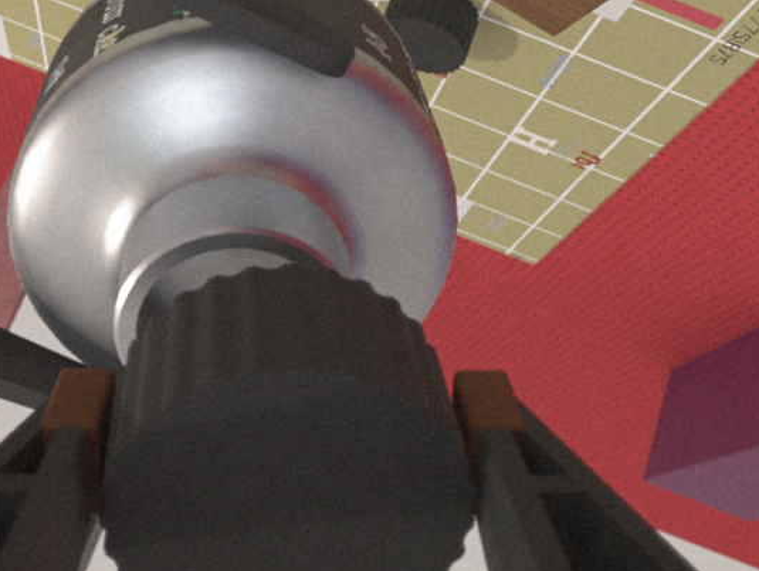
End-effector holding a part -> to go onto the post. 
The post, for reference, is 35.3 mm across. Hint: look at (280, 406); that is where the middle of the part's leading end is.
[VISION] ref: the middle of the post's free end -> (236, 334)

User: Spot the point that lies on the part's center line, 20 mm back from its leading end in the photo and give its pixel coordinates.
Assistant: (288, 515)

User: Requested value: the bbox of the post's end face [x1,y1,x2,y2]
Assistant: [118, 233, 353, 425]

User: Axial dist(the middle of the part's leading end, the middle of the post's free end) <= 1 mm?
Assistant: no

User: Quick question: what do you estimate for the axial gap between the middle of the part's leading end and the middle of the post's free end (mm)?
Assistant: 20 mm

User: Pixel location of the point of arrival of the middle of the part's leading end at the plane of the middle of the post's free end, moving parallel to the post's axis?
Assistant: (274, 316)

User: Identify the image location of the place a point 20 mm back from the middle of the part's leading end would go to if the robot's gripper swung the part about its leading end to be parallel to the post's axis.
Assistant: (287, 520)

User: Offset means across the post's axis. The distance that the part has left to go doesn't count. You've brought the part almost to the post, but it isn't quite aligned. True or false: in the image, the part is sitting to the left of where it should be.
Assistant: False

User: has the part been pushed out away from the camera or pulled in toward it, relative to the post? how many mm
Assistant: pulled in toward the camera, 3 mm

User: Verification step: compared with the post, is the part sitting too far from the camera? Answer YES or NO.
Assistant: NO

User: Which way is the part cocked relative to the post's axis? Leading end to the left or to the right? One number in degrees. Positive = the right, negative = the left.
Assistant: 0

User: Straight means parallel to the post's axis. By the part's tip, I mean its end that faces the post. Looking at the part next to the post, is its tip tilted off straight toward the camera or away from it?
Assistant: Its tip is tilted off away from the camera.

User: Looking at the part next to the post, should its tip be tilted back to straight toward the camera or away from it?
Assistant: Its tip should be tilted back toward the camera.

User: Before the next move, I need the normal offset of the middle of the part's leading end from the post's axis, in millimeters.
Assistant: 6 mm
